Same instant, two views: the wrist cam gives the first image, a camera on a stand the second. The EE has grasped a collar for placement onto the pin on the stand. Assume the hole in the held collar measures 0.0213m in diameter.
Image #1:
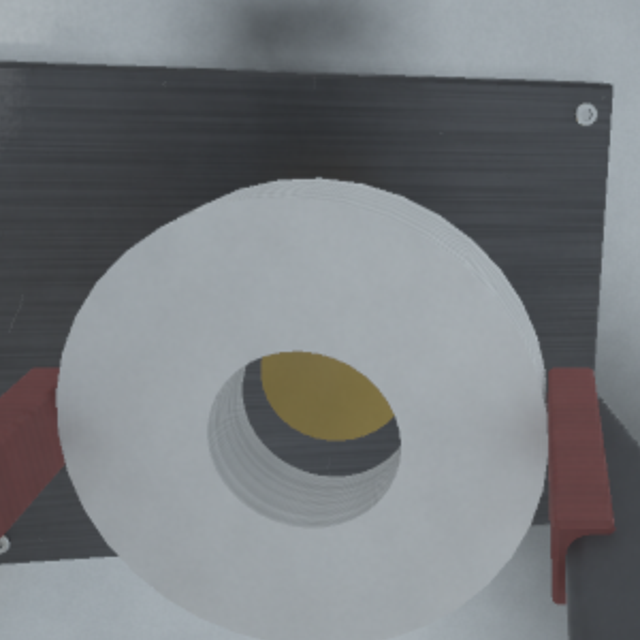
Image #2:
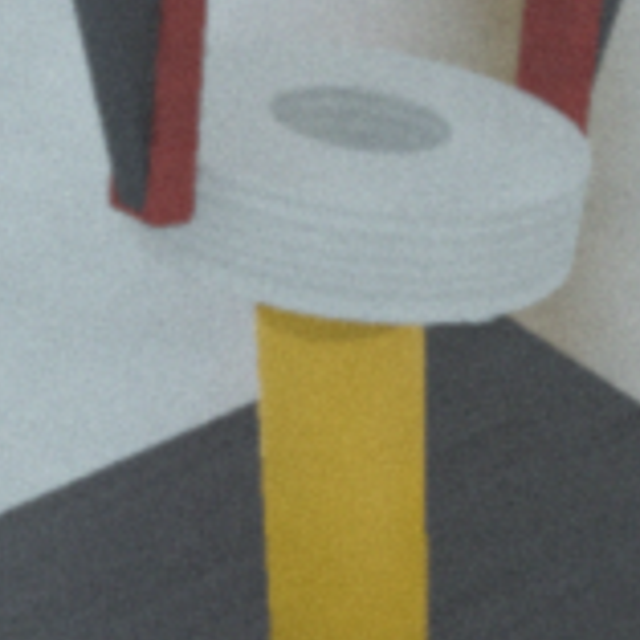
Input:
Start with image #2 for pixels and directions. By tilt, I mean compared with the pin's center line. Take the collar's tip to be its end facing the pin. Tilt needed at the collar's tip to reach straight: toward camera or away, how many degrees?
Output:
Away, 8°
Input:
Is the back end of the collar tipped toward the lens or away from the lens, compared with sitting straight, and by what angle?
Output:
Away from the lens, 8°
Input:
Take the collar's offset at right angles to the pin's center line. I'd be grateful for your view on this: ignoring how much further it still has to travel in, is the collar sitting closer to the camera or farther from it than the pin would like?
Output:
farther
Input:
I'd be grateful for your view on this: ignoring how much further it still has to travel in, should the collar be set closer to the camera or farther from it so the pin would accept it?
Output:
closer
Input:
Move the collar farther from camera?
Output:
No
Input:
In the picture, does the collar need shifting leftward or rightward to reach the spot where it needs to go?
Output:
It needs shifting leftward.
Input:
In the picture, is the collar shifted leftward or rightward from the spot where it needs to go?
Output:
It's shifted rightward.
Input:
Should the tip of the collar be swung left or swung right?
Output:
It should be swung right.
